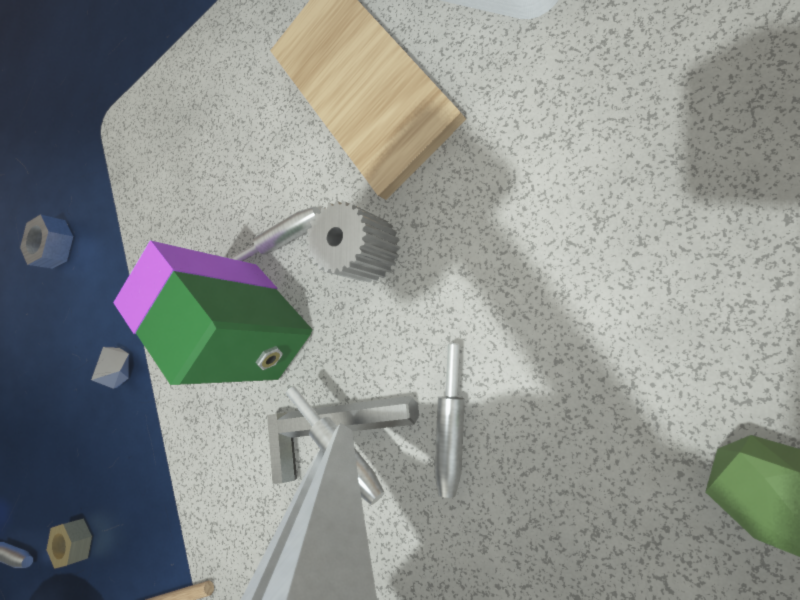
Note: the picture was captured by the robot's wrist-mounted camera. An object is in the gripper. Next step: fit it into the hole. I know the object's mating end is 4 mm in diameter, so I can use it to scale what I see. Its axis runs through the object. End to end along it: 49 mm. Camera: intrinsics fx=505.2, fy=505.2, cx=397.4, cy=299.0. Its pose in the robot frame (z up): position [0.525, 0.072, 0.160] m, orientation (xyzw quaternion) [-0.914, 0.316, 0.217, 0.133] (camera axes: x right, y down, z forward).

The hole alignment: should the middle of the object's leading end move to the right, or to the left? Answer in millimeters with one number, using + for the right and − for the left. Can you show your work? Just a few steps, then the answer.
Tip at (289, 389), hole at (271, 359)
Gap along the axis ≈ 15.6 mm
Pushed straight in, it lands at (266, 359)
Its miss has a component of 3.6 px to the left
Scale that way ≈ 2.8 px/mm
Offset = 3.6 / 2.8 = 1.3 mm
Answer: 1.3
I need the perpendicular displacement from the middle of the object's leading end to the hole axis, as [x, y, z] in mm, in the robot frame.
[-0.1, 0.0, -2.6]
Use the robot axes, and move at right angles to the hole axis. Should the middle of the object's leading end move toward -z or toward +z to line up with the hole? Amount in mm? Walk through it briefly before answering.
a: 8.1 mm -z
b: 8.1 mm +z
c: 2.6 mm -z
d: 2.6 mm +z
Move to the right ≈ 1.3 mm, along [0.83, 0.17, -0.53]
Move further from the camera ≈ 2.3 mm, along [-0.52, -0.11, -0.85]
z: 1.3 × -0.53 + 2.3 × -0.85 = -2.6 mm
Answer: c
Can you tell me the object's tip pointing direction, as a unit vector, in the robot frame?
[-0.20, 0.98, 0.00]
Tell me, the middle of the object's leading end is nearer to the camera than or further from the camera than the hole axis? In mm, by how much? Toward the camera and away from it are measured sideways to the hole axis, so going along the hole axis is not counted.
Nearer, 2.3 mm
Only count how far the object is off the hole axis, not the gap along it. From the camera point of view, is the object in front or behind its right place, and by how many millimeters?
In front, 2.3 mm
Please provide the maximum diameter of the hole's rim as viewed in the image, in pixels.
13 px
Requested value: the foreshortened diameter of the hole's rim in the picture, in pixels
6 px
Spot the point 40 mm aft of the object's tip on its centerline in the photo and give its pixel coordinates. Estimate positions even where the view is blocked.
(359, 476)
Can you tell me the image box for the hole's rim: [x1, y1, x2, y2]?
[265, 355, 276, 364]
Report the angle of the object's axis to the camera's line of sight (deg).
63°
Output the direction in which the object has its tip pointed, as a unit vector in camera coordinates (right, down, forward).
[-0.65, -0.62, 0.44]
